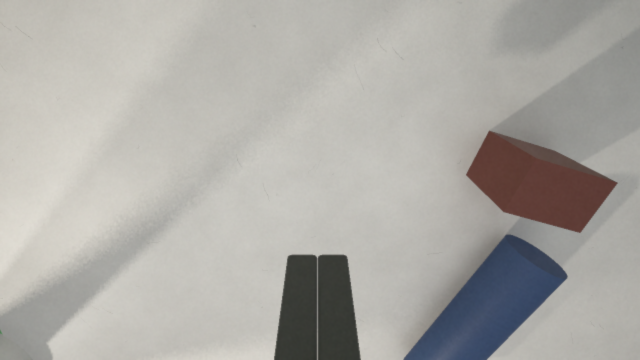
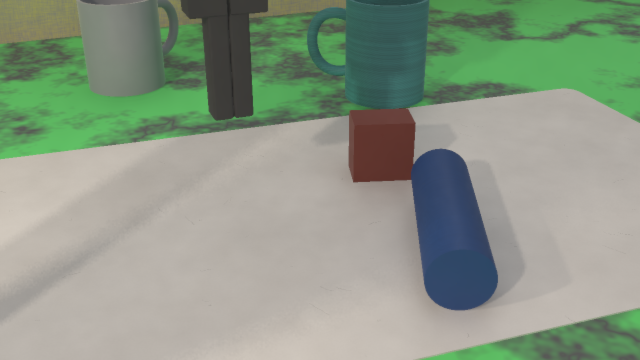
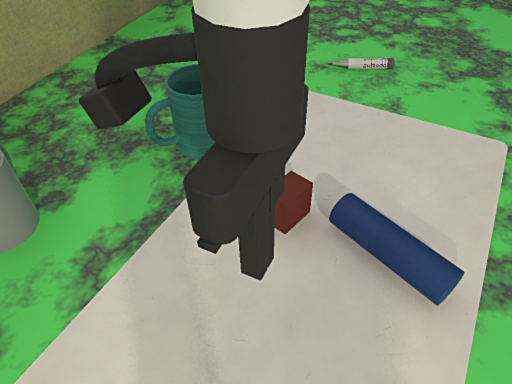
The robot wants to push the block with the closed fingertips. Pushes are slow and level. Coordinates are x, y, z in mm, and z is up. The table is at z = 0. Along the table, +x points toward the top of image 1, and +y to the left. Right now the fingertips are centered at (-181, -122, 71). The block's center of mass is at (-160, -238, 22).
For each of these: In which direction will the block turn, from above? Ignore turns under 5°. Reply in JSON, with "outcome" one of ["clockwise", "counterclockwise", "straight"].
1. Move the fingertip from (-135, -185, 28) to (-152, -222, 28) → {"outcome": "straight"}
